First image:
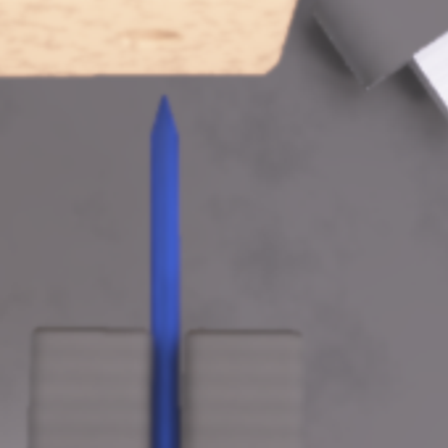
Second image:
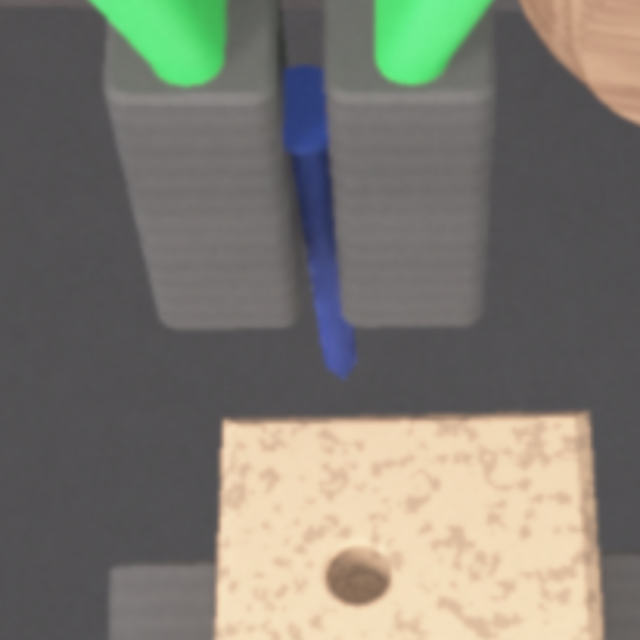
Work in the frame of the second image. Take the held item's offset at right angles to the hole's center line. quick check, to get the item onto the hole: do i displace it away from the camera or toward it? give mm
toward the camera, 18.3 mm

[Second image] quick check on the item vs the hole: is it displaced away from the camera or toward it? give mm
away from the camera, 18.3 mm

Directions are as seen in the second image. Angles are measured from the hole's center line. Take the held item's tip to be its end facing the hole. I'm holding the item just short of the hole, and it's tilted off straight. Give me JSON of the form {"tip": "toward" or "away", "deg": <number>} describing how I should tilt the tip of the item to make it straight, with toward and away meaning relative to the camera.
{"tip": "toward", "deg": 8}
